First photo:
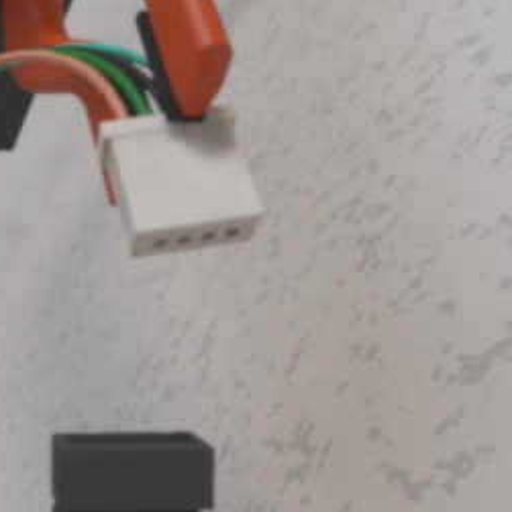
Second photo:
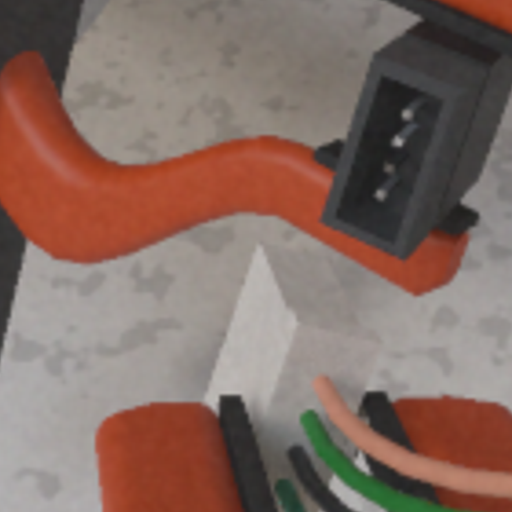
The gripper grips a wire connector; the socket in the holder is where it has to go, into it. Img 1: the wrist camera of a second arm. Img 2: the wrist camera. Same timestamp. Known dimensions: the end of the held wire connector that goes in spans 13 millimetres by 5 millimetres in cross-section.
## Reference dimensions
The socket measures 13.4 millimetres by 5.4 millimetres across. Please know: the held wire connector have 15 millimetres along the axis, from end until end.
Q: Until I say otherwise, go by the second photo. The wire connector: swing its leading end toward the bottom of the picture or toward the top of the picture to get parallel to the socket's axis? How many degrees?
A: 0°
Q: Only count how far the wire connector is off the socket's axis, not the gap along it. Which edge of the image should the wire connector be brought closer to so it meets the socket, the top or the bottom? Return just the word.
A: top
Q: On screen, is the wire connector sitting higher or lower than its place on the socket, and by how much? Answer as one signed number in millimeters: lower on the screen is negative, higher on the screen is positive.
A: -6.5 mm
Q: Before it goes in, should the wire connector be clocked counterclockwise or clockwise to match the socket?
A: counterclockwise
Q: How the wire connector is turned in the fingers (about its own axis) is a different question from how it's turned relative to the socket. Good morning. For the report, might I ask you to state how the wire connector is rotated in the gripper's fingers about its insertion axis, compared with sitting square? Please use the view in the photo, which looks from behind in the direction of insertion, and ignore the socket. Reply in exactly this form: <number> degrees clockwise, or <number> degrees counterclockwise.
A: 16 degrees clockwise
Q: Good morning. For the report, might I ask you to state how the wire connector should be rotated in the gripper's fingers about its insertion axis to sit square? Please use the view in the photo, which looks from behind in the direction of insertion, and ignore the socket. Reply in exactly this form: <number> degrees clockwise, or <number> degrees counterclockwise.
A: 16 degrees counterclockwise
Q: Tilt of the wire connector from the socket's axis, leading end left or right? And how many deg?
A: Left, 32°
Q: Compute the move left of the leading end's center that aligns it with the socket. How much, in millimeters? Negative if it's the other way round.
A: -1.7
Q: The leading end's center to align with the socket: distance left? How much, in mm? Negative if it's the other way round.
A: -1.7
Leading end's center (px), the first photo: (196, 238)
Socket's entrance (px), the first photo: (129, 438)
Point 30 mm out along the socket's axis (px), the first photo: (131, 150)
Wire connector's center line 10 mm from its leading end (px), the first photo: (172, 162)
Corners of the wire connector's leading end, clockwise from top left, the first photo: (137, 234), (264, 214), (252, 242), (131, 260)
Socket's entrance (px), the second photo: (387, 160)
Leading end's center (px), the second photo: (263, 329)
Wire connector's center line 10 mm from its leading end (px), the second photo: (289, 399)
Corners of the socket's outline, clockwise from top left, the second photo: (381, 74), (444, 99), (394, 244), (334, 217)
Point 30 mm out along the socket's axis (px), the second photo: (238, 297)
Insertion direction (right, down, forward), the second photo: [0.51, -0.24, 0.82]
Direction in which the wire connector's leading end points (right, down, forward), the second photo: [-0.03, -0.29, 0.96]
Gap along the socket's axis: 21.0 mm
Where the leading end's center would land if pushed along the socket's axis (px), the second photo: (362, 231)
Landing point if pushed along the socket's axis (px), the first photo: (193, 437)
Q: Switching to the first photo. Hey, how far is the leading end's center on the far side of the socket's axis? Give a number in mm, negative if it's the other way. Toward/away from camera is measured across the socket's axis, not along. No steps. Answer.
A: 1.5
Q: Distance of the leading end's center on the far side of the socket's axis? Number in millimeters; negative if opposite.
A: 1.5
